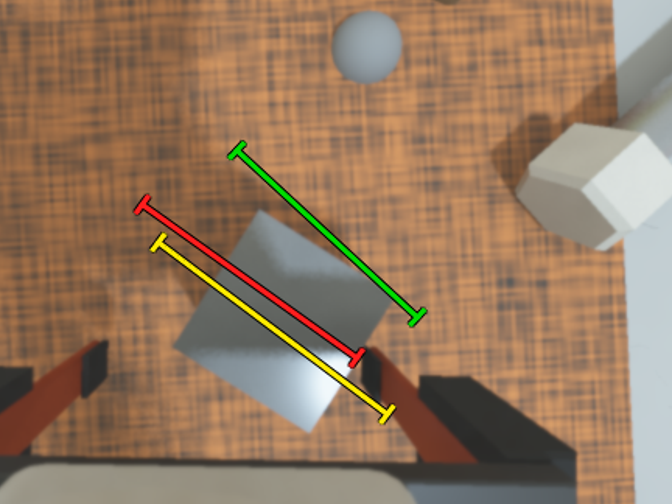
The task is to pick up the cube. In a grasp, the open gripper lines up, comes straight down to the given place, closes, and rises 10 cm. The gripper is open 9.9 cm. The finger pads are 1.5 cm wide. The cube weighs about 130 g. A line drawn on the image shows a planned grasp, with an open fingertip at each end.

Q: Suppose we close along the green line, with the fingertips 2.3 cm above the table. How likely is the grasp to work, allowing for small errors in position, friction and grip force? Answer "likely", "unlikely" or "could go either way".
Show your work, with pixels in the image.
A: Open fingertips: [236, 150] and [417, 317]
Way in: clear.
The fingers overlap it by 2.9 cm from their tips.
They meet a corner or a slope.
That's too steep for friction to hold.
Answer: unlikely
